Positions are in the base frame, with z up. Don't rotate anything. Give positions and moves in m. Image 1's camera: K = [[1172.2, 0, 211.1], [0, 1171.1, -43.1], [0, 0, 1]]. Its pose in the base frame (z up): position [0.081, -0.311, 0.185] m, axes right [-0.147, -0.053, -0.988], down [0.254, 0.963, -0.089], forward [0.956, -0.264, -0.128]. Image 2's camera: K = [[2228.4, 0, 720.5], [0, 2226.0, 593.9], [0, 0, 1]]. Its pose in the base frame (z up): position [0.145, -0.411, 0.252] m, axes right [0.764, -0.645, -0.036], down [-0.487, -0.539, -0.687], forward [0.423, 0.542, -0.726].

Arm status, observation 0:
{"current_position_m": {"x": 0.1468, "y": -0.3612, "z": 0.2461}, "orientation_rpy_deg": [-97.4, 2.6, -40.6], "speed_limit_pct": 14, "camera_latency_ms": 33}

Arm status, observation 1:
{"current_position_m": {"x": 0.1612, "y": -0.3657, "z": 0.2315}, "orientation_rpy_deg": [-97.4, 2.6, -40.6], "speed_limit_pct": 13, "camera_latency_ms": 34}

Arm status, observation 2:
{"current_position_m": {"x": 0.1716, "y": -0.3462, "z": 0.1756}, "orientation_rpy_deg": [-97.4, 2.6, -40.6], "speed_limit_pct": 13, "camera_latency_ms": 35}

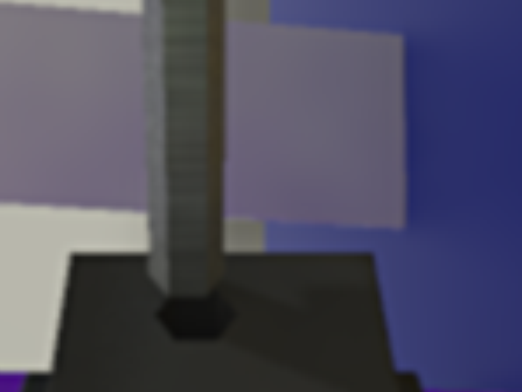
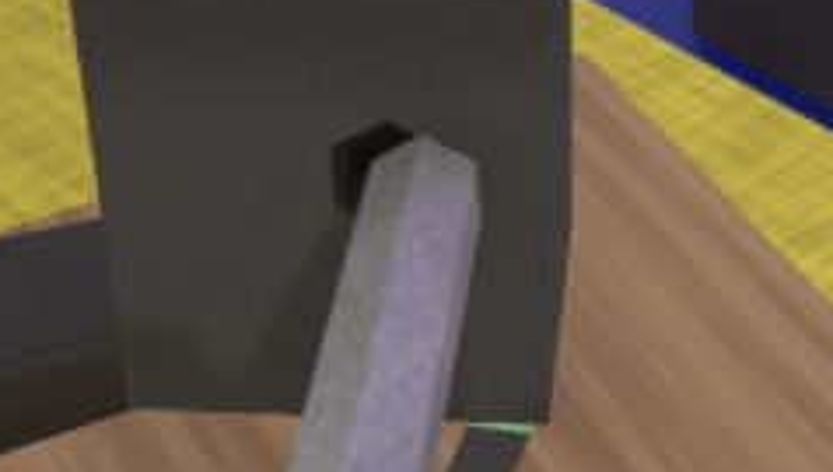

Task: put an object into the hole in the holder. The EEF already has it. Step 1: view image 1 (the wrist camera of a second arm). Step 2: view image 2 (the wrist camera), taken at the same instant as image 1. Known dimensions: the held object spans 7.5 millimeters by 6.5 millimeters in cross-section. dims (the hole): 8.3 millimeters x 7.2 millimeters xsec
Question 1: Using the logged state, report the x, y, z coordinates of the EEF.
{"x": 0.1716, "y": -0.3462, "z": 0.1756}

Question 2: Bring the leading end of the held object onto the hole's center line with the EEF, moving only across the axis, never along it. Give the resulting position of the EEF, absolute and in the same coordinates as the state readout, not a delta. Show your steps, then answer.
Now at {"x": 0.1716, "y": -0.3462, "z": 0.1756}
Move by {"x": -0.0022, "y": 0.0017, "z": -0.0007}
x: 0.1716 - 0.0022 = 0.1694
y: -0.3462 + 0.0017 = -0.3445
z: 0.1756 - 0.0007 = 0.1749
Final answer: {"x": 0.1694, "y": -0.3445, "z": 0.1749}

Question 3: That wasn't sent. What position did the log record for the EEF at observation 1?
{"x": 0.1612, "y": -0.3657, "z": 0.2315}
